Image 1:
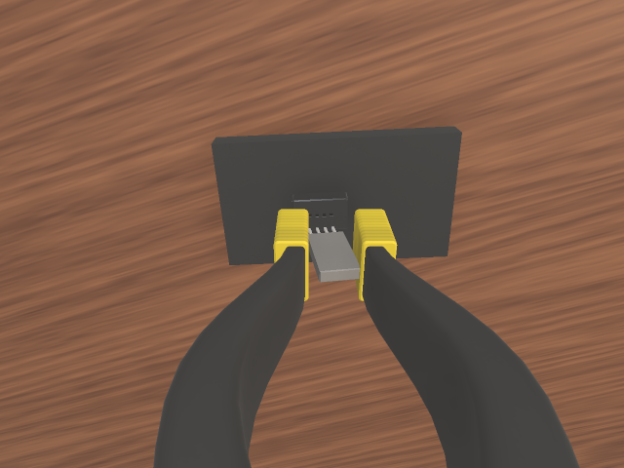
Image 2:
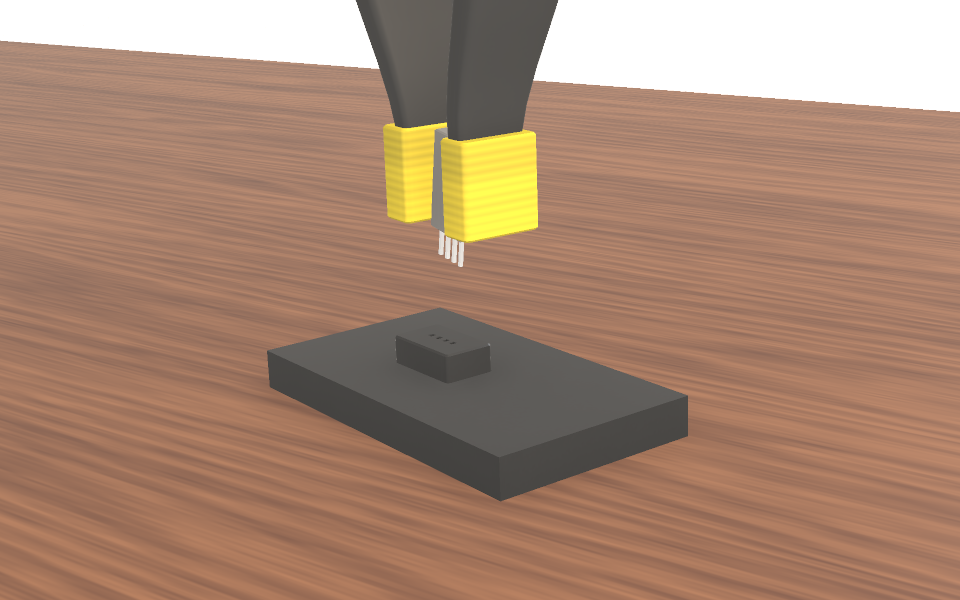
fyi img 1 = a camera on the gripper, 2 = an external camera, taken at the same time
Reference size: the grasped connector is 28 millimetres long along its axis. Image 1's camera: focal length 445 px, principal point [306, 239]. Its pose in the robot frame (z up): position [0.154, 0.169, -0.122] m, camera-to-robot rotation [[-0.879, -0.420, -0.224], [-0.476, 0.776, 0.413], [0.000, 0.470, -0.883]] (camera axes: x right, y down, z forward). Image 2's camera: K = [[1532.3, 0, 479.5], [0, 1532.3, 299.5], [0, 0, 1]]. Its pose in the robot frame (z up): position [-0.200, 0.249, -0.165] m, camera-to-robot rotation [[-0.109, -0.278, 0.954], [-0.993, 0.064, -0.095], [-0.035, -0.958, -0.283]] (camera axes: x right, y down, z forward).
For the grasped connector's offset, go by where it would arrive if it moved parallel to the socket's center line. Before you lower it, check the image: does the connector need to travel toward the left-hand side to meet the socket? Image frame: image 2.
Yes
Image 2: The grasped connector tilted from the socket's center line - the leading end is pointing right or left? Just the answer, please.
Left
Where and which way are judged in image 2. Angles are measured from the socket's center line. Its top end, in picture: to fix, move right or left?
left
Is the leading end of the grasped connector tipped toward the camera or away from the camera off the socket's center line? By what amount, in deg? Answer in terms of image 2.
Away, 8 degrees
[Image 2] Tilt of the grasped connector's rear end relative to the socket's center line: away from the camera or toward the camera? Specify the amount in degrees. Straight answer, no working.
Toward, 8 degrees
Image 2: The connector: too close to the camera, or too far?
Too far
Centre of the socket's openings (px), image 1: [320, 215]
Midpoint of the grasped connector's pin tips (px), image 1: [320, 228]
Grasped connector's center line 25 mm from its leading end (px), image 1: [337, 269]
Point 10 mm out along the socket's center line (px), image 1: [321, 227]
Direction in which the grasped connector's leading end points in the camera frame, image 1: [-0.15, -0.47, 0.87]
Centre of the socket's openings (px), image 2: [442, 338]
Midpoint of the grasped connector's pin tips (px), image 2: [450, 260]
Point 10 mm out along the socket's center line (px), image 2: [440, 294]
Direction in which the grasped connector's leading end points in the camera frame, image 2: [-0.05, 0.91, 0.40]
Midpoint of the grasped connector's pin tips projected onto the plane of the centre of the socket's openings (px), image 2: [453, 335]
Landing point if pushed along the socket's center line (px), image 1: [319, 206]
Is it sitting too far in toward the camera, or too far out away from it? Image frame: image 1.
Too far in toward the camera
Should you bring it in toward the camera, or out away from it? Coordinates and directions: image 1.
Out away from it
